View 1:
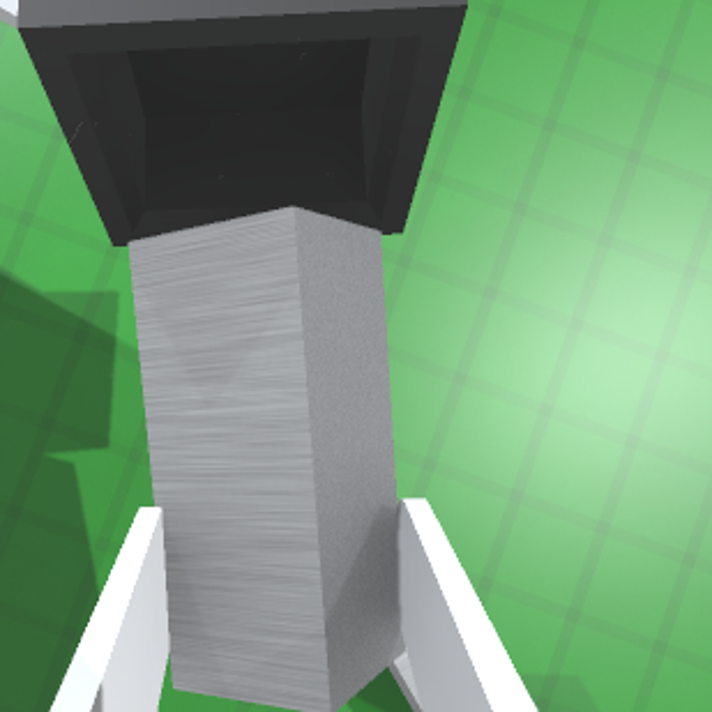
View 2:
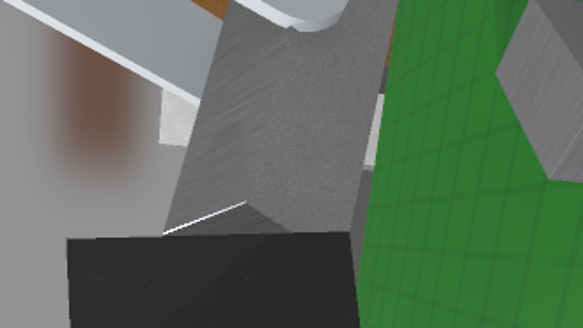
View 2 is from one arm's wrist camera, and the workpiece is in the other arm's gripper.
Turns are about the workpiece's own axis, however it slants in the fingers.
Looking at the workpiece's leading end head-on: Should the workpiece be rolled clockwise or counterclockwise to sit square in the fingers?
Counterclockwise
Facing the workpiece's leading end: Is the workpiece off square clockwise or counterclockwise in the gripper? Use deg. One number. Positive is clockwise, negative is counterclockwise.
31
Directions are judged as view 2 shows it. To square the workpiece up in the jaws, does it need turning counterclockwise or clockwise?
Counterclockwise
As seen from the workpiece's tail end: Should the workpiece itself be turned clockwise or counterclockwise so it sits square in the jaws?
Clockwise
